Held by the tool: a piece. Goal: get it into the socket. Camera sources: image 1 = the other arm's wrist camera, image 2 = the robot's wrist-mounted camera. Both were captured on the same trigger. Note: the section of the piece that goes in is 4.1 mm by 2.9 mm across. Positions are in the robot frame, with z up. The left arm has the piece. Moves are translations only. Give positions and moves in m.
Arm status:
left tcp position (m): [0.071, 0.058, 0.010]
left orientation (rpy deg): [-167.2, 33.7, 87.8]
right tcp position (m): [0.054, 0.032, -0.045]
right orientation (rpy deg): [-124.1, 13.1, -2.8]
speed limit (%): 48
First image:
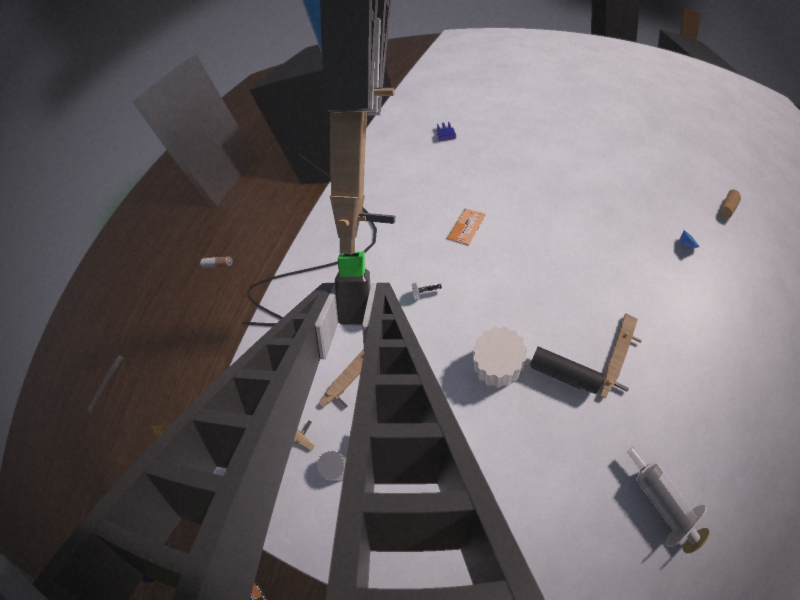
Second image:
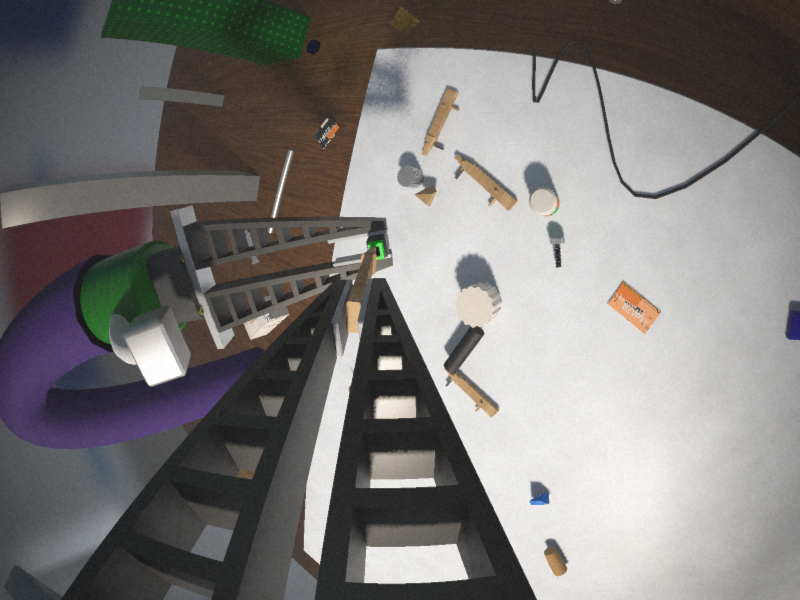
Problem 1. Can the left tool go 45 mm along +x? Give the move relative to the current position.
[0.045, 0.000, 0.000]
